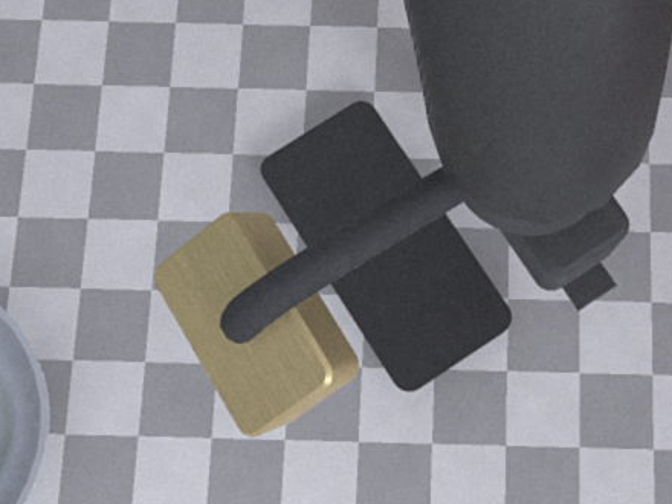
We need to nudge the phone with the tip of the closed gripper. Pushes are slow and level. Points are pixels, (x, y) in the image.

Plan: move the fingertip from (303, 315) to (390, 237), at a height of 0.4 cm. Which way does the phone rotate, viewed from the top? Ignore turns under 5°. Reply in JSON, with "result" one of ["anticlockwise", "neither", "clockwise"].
{"result": "neither"}
